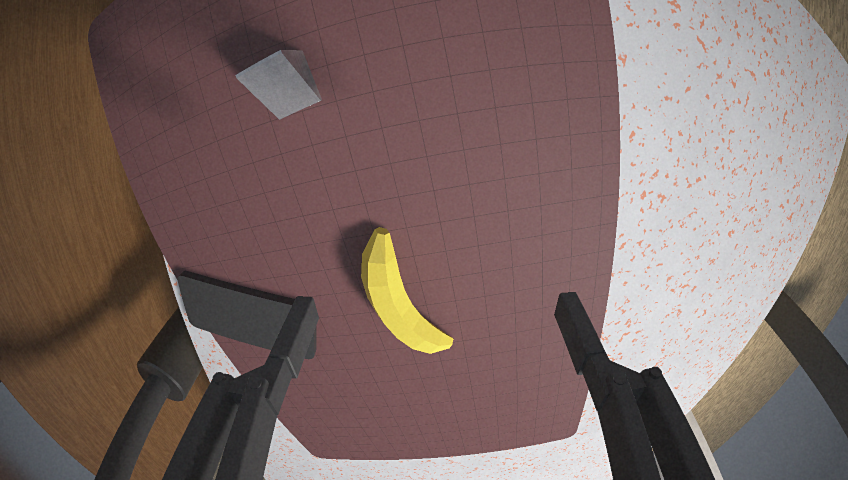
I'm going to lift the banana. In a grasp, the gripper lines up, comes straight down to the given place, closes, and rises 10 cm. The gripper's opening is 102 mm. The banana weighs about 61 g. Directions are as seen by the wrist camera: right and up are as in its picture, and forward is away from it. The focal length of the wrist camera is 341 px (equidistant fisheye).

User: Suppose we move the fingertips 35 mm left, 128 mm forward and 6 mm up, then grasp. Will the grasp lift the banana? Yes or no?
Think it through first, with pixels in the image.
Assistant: Open fingertips: (324, 268) and (451, 267)
Their height above the table: 2 mm
Way in: clear.
The fingers overlap it by 24 mm from their tips.
Width at the pads: 30 mm
Once gripped, the pads press on it about 5° from head-on.
Weight: about 61 g
Center of mass: (400, 306), 34 mm horizontally from the middle of where it's gripped
The pads can hold that.
Answer: Yes

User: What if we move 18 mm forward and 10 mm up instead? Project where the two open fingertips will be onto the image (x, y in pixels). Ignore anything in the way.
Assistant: (327, 279) and (543, 275)

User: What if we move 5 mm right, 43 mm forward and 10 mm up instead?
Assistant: (348, 274) and (535, 271)

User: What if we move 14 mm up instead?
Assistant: (315, 276) and (557, 272)

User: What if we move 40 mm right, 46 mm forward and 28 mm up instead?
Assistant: (412, 241) and (589, 237)

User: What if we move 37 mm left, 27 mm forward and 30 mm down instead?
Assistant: (271, 348) and (462, 354)

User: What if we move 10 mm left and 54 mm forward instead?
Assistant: (329, 289) and (505, 287)

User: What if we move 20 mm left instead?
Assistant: (275, 305) and (512, 306)

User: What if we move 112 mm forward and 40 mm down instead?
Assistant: (363, 330) and (498, 329)
